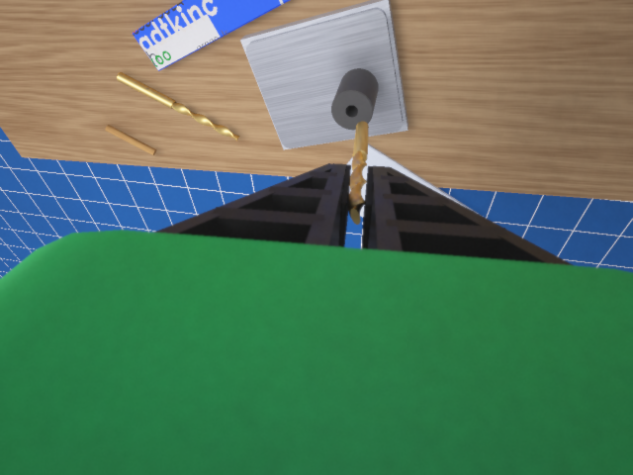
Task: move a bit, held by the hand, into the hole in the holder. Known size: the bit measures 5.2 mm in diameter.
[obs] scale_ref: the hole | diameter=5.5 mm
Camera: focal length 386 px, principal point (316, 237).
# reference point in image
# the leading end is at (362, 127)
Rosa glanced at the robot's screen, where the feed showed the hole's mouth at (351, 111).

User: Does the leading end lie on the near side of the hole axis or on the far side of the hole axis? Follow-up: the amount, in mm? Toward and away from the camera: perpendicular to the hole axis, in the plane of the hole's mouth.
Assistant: far side, 0.4 mm
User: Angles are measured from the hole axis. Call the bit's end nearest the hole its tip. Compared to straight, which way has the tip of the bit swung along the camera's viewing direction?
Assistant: Away from the camera
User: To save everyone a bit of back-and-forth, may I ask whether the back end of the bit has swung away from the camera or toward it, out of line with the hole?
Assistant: Toward
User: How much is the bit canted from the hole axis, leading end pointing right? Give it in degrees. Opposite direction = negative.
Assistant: -3
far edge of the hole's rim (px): (350, 116)
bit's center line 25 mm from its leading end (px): (360, 150)
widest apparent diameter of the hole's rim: 13 px
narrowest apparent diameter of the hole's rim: 12 px
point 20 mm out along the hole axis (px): (344, 135)
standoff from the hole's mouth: 9.4 mm
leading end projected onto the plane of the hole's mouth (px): (365, 115)
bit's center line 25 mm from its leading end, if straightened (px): (353, 161)
